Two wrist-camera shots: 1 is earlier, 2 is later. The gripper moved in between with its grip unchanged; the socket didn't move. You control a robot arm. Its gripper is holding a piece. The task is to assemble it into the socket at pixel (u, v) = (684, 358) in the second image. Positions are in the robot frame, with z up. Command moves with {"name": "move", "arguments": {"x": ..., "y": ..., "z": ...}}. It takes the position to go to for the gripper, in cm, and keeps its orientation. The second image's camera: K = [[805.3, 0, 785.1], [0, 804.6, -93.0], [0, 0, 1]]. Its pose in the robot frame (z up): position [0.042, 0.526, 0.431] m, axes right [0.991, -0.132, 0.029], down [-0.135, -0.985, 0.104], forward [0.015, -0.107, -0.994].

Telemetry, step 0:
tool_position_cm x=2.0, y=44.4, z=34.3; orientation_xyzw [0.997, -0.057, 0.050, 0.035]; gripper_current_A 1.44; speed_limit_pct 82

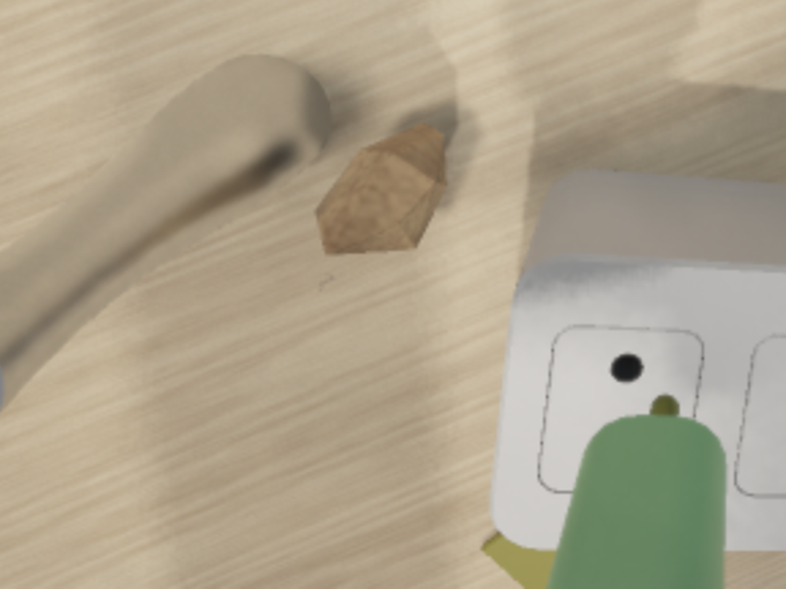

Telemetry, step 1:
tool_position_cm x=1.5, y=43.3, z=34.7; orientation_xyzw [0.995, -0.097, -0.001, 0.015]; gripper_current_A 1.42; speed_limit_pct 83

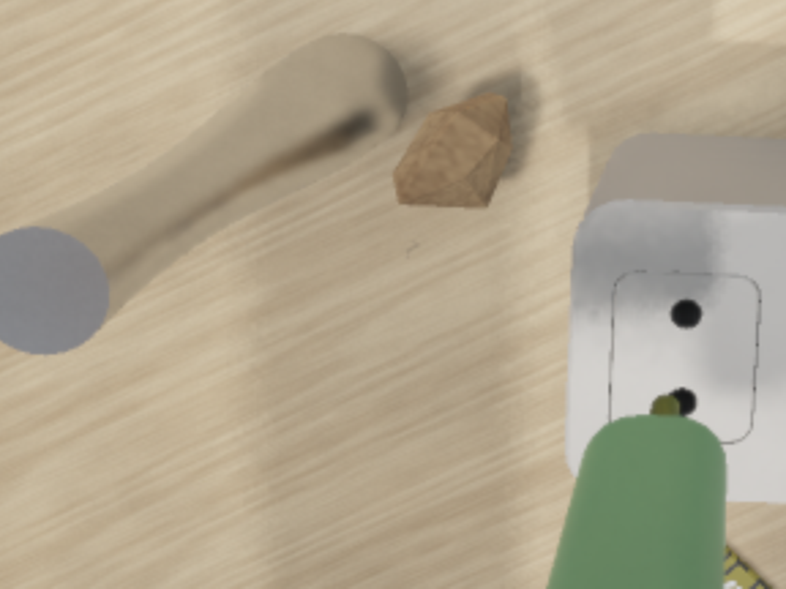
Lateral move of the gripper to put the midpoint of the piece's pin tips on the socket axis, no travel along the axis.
{"name": "move", "arguments": {"x": 1.3, "y": 42.4, "z": 34.7}}
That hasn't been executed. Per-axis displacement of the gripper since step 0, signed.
x=-0.5, y=-1.1, z=0.4
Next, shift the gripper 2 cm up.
{"name": "move", "arguments": {"x": 1.5, "y": 43.3, "z": 36.7}}
